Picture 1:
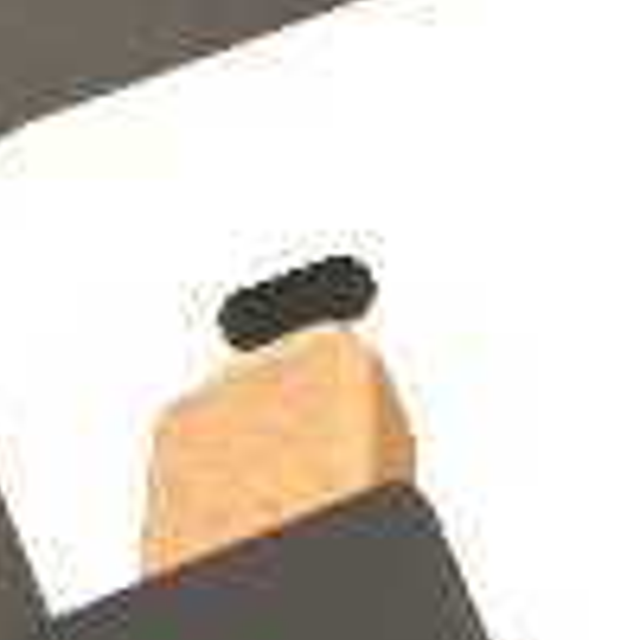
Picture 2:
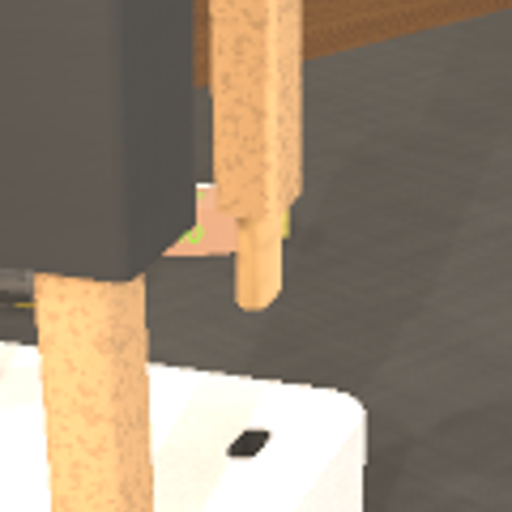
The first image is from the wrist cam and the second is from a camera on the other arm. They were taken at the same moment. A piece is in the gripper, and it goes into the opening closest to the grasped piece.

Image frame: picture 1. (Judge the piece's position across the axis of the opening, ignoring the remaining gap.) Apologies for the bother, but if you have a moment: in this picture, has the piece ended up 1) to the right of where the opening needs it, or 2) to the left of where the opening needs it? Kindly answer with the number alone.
2

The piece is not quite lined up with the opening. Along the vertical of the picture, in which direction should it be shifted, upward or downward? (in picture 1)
Downward

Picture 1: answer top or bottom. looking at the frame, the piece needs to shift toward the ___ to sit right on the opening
bottom

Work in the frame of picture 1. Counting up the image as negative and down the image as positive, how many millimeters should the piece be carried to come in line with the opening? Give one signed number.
+1.6 mm
